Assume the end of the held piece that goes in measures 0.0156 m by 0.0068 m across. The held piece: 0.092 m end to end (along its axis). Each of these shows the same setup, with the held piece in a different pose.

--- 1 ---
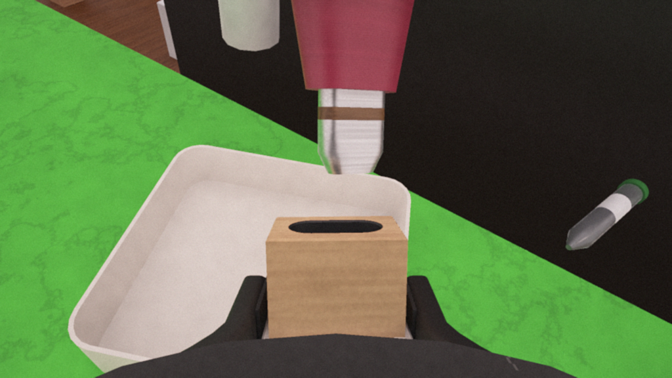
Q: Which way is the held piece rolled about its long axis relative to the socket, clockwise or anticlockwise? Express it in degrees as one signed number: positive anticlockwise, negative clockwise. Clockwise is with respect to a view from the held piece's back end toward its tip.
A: 26

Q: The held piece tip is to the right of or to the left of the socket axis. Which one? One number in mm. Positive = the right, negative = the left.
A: 3

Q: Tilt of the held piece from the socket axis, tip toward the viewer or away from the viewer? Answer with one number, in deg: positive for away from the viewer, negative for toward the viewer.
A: -1

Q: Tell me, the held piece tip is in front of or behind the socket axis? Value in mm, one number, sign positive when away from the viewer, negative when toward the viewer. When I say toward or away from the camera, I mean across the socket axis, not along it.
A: 15

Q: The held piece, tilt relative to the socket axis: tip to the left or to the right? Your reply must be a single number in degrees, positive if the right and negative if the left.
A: -1

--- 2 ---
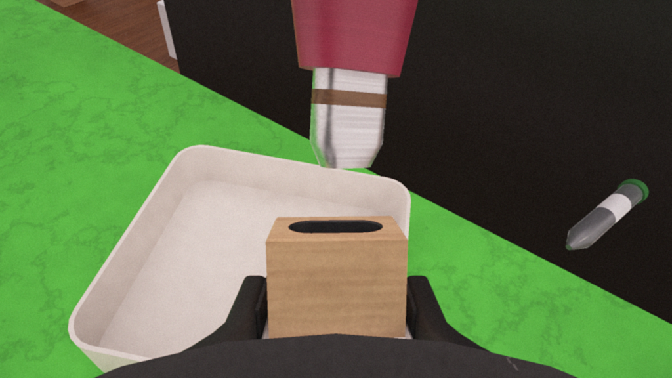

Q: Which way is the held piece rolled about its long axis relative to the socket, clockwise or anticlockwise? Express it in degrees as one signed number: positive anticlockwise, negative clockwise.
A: 31

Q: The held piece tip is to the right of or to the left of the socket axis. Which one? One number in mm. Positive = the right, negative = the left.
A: 2

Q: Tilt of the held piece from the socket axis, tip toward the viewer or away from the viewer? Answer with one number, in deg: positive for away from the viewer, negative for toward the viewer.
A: 1

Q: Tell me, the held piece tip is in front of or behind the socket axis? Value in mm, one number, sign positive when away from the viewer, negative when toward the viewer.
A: 4

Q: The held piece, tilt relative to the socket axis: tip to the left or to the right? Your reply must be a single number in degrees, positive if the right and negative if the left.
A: -4

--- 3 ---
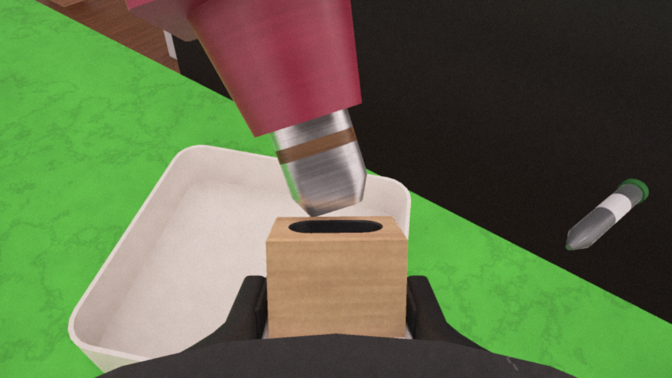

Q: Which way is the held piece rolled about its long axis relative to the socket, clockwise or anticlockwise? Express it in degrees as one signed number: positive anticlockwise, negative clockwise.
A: 0

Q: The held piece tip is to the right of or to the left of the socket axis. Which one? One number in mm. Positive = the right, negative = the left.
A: 0

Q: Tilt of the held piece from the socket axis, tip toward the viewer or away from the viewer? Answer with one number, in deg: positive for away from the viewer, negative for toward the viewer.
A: 0

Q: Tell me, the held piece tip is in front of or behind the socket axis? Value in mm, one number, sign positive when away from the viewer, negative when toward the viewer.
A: 3

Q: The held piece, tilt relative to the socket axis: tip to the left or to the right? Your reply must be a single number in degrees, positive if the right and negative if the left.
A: 17

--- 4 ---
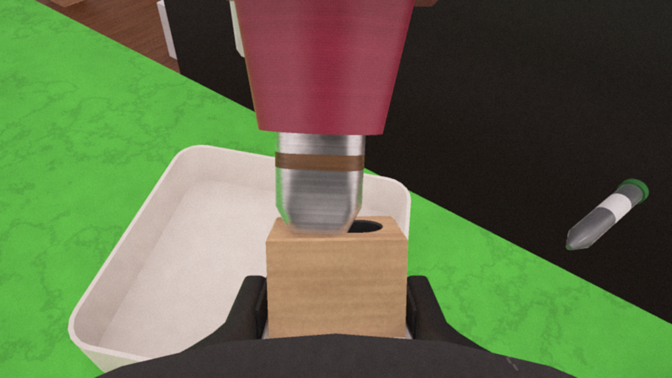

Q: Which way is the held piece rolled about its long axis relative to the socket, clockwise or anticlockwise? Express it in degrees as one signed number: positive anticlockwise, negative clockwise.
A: -3

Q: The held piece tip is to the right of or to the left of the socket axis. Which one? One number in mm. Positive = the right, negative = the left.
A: -3

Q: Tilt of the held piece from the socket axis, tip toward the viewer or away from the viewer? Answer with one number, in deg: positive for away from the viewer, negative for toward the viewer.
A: 2

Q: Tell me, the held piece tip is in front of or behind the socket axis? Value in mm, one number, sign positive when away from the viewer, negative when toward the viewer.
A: -4

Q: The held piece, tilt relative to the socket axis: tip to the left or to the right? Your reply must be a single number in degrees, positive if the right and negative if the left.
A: -2

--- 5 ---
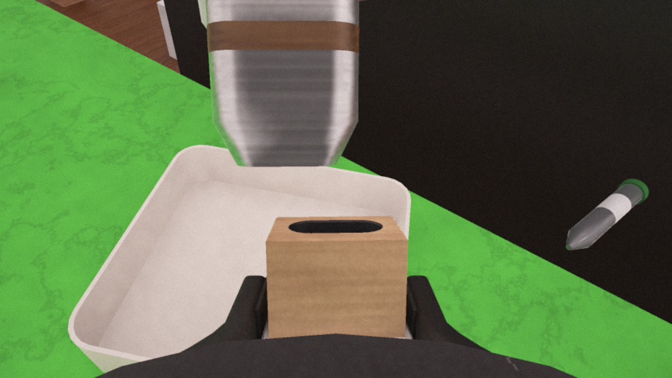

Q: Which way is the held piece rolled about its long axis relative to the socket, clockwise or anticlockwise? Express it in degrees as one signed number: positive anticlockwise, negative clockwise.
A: 0

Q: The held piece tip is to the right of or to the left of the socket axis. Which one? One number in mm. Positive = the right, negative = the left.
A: -7

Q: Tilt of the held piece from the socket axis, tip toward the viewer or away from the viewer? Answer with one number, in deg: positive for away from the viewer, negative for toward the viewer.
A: 0

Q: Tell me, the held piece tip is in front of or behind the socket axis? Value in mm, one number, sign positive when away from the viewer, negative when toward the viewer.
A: -31

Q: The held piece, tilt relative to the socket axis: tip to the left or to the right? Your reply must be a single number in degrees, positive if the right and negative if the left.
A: 0

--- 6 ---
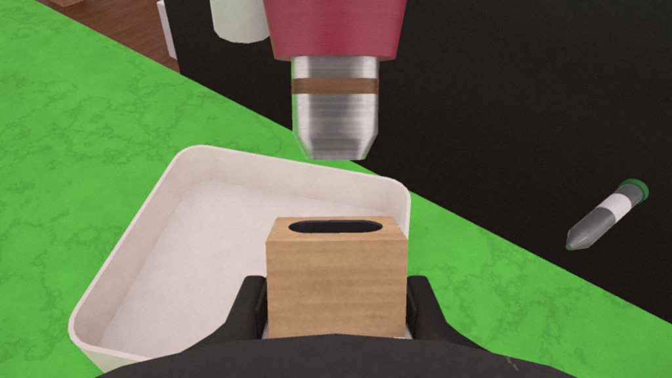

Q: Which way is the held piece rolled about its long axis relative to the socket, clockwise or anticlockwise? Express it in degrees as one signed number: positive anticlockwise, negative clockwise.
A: 0

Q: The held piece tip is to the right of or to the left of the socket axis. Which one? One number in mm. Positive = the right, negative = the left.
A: 0

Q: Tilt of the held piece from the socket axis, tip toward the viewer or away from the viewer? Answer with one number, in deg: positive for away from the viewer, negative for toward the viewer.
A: 0

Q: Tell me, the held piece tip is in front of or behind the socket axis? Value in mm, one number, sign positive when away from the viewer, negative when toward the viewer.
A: 0

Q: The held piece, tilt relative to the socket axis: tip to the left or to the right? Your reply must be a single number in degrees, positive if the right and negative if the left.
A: 0

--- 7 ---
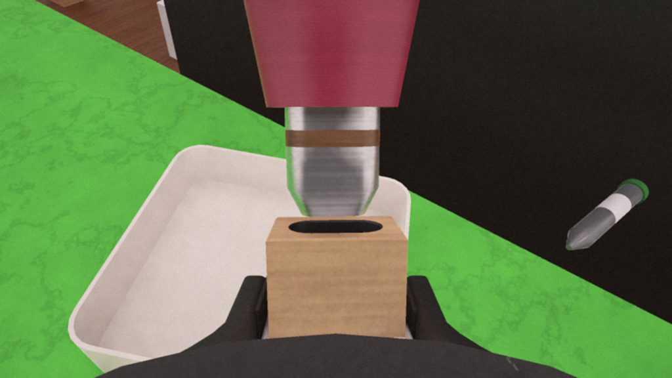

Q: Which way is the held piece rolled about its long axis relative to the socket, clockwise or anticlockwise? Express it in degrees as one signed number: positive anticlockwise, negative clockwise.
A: 2

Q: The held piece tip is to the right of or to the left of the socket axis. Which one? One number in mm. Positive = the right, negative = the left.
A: 0

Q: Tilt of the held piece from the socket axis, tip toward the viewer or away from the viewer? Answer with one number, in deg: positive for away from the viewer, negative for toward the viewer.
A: 0

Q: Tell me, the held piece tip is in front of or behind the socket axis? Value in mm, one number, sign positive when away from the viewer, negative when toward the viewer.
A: -8

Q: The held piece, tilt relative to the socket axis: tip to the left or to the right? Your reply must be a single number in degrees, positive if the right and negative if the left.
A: 0

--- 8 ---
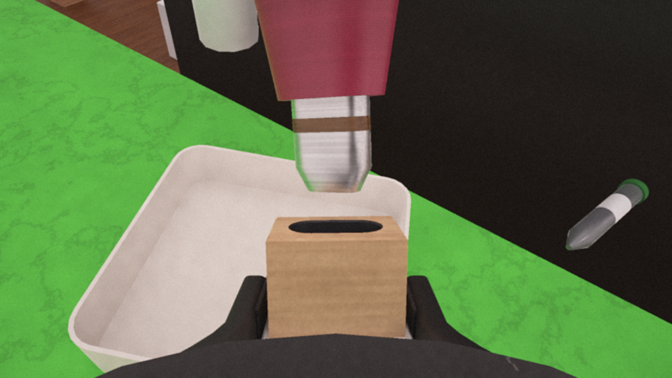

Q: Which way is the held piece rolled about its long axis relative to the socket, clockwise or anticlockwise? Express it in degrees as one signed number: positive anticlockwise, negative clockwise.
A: -25

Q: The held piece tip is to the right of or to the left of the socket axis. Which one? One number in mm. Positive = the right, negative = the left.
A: 0

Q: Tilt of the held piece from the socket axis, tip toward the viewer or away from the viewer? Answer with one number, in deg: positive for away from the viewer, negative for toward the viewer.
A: 0

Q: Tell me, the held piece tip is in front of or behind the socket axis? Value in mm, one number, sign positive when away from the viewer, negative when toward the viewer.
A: 4

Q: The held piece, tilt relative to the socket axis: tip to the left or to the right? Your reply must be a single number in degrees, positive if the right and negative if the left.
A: 3
